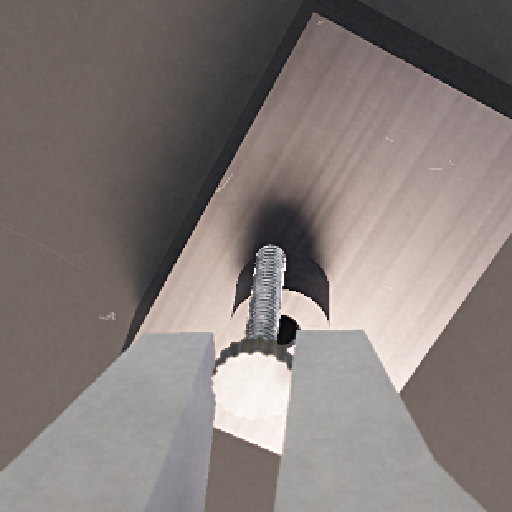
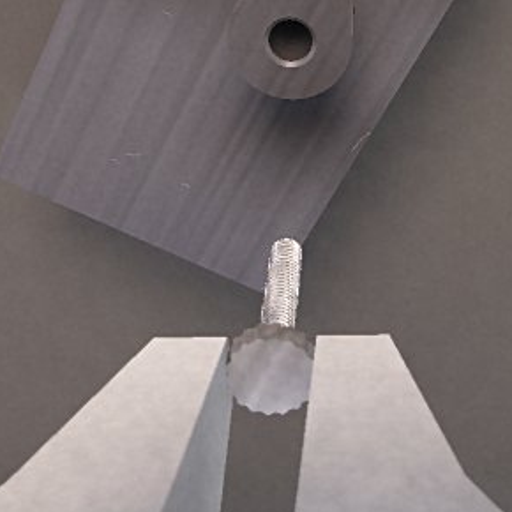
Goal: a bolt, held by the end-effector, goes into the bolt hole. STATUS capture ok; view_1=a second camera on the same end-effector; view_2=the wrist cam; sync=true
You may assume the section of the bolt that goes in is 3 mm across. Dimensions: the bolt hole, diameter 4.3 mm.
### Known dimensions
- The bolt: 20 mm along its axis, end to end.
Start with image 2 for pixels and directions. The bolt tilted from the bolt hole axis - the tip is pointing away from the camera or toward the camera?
Away
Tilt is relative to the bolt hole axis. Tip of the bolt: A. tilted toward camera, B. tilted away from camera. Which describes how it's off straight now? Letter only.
B
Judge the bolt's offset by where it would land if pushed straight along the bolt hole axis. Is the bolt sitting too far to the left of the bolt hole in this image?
No
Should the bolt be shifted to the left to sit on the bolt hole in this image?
Yes
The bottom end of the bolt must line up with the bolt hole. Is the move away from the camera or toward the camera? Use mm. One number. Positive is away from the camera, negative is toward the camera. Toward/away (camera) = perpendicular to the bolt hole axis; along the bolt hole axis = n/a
-17
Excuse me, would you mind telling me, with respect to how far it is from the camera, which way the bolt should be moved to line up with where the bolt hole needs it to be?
Nearer the camera
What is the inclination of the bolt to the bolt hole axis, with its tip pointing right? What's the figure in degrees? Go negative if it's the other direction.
0
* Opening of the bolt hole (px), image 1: [279, 332]
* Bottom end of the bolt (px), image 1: [271, 256]
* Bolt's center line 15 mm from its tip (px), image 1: [259, 349]
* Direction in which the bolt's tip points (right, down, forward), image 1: [-0.02, -0.47, 0.88]
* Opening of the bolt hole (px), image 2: [290, 42]
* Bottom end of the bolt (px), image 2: [286, 250]
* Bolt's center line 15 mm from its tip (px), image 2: [275, 340]
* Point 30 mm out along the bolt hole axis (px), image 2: [262, 191]
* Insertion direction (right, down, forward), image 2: [-0.02, -0.47, 0.88]
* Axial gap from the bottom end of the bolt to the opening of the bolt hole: 11 mm
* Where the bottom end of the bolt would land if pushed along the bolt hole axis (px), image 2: [294, 192]
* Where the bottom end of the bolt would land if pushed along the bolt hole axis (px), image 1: [277, 207]
